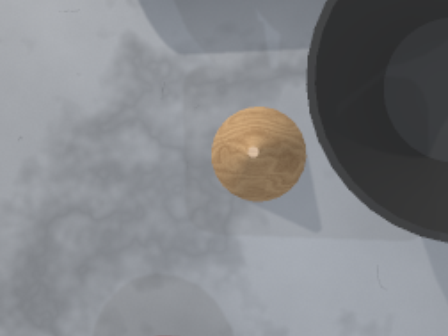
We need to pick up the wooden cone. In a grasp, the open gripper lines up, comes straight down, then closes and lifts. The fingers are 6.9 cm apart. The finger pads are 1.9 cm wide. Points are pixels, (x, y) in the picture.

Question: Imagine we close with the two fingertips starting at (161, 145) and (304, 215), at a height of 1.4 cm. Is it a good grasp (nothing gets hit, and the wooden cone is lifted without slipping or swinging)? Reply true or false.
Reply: false
